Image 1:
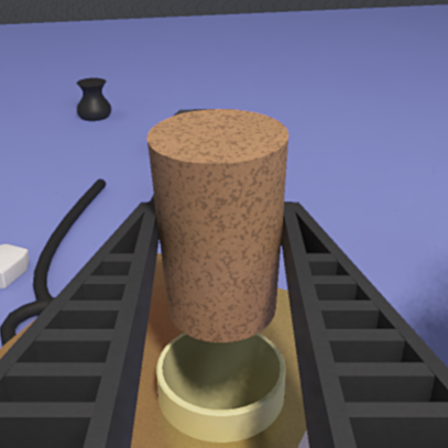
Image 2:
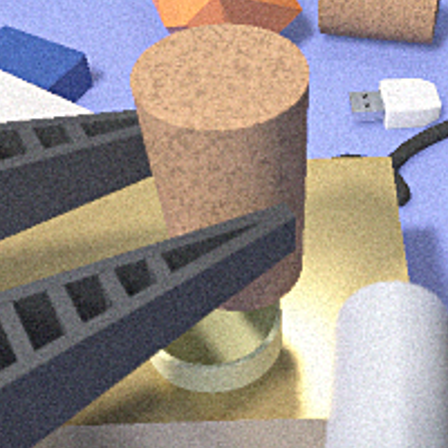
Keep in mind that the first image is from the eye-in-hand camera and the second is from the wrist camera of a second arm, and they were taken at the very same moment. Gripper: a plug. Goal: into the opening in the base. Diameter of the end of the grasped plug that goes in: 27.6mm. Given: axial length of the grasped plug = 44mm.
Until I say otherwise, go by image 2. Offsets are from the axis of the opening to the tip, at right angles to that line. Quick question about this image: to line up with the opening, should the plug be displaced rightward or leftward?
It should be displaced leftward.

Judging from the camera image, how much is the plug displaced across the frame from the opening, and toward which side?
7.3 mm toward the right

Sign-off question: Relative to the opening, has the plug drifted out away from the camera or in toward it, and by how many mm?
Out away from the camera, 2.5 mm

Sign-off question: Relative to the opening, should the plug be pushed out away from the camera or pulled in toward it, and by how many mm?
In toward the camera, 2.5 mm

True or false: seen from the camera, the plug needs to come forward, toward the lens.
True
